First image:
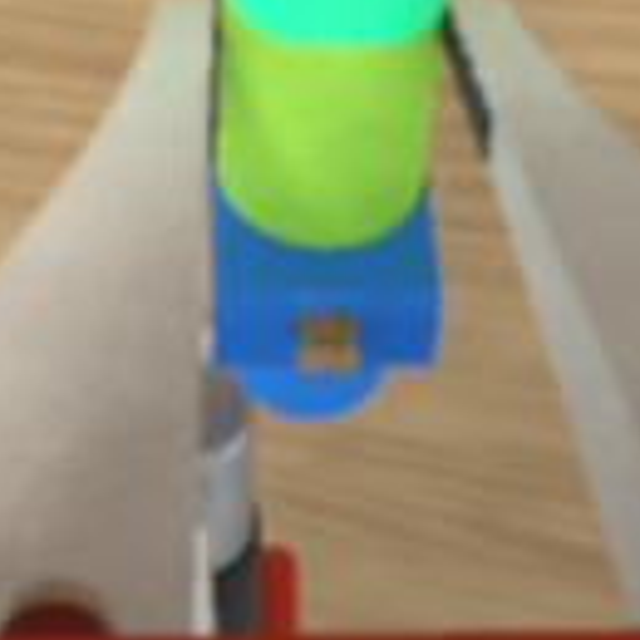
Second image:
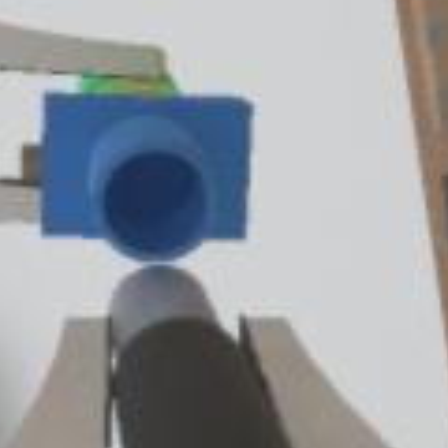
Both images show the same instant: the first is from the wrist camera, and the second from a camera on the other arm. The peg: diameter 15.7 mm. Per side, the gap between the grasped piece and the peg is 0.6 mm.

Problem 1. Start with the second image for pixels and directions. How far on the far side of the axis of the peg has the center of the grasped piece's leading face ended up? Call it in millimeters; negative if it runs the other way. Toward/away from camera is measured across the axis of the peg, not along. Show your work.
The second image: leading end at (155, 202), peg at (158, 311)
The first image: leading end at (306, 348), peg at (197, 407)
Let g be the gap along the axis, d the offset away from the second image's camera, and s the offset to the right in the second image
s ≈ 5.4 mm
In the second image it looks 16.7 mm out along the axis: 0.33 g - 0.94 d + 0.04 s = 16.7
In the first image it looks 6.9 mm out along the axis: 0.53 g + 0.32 d + 0.78 s = 6.9
Solving: g = 12.9 mm, d = -13.0 mm
So: -13.0
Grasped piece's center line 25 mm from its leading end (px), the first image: (315, 218)
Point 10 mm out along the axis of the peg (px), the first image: (197, 363)
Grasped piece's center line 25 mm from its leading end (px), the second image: (145, 169)
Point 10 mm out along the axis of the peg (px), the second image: (152, 292)
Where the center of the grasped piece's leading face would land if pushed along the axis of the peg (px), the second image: (163, 222)
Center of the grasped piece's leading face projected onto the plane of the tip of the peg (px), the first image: (302, 405)
